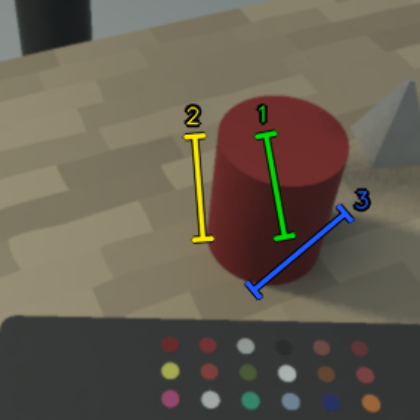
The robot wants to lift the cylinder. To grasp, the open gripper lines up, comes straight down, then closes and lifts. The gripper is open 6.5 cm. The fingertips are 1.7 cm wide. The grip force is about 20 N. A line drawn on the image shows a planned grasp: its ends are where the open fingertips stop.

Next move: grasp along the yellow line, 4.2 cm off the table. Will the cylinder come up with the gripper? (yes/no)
no
